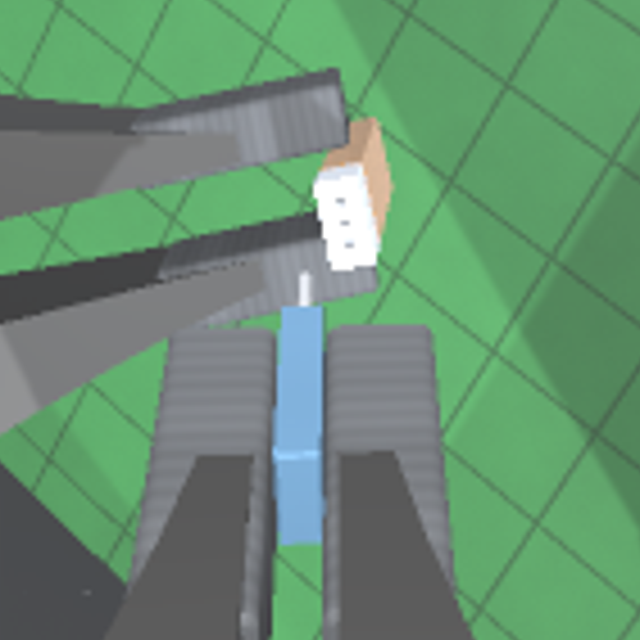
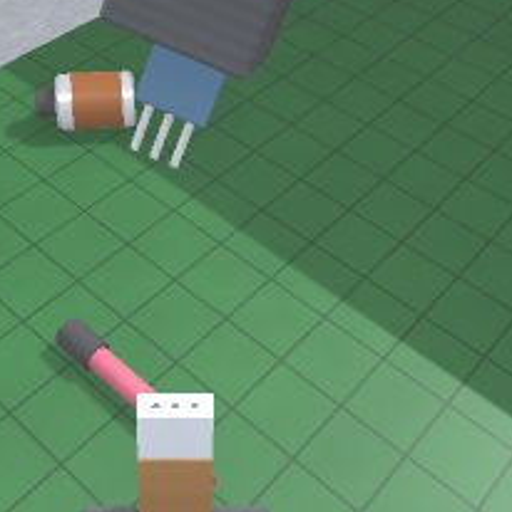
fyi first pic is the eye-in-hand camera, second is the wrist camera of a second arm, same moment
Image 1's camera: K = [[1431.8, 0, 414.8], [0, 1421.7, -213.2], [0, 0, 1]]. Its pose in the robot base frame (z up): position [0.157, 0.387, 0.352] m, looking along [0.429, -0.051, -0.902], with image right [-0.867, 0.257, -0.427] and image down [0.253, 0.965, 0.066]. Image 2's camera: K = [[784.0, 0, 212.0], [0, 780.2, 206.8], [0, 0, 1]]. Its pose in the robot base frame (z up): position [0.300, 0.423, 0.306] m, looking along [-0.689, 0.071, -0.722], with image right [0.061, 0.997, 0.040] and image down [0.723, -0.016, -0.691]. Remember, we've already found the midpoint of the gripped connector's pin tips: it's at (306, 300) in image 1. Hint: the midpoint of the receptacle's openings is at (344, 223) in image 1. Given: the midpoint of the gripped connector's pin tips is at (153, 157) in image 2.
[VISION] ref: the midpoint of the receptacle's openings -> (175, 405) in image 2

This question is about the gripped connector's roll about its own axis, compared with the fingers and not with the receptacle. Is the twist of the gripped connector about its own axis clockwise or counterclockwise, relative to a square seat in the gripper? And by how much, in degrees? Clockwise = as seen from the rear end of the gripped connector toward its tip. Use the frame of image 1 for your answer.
counterclockwise, 2°
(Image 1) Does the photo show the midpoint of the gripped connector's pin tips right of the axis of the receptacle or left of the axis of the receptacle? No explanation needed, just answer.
left
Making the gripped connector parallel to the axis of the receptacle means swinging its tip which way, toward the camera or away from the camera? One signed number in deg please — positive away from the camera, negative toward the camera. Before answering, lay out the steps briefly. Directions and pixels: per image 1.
Tip at (306, 300)
20 mm back along its center line: (300, 469)
If it were straight, that would be at (276, 384)
The difference has a component of 79.5 px away from the camera
At about 13.2 px/mm, that's 79.5 / 13.2 = 6.0 mm
Its rear end leans asin(6.0 / 20) = 17° that way, so its tip points toward the camera
Answer: 17
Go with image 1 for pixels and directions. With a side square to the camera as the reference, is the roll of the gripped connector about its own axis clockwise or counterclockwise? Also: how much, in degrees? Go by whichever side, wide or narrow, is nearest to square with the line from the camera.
counterclockwise, 4°
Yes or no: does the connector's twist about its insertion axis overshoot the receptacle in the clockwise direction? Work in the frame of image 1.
Yes
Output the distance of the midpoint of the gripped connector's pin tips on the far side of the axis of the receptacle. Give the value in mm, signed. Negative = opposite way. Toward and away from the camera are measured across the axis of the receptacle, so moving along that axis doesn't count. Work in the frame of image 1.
-2.0
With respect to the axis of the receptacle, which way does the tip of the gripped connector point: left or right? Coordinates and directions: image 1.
left
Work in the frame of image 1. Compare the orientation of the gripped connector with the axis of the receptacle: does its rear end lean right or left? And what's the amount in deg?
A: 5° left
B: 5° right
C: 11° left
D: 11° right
D
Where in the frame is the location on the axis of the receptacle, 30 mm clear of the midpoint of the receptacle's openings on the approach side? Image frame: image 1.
(316, 307)
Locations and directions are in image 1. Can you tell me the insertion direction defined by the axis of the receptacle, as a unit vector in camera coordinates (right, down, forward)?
[0.04, 0.04, 1.00]
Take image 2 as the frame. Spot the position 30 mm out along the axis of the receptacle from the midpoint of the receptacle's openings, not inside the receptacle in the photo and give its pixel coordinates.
(173, 199)
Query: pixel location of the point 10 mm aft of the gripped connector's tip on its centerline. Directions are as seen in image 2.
(183, 79)
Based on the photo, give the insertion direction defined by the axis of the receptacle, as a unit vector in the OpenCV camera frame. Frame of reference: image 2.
[-0.01, 0.93, 0.38]
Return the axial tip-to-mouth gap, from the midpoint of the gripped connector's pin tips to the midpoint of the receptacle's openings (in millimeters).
35.3 mm
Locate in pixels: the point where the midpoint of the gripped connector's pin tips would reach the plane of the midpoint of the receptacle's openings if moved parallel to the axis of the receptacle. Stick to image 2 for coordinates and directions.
(158, 404)
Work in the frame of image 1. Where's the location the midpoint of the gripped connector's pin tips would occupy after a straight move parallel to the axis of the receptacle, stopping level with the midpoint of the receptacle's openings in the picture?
(341, 203)
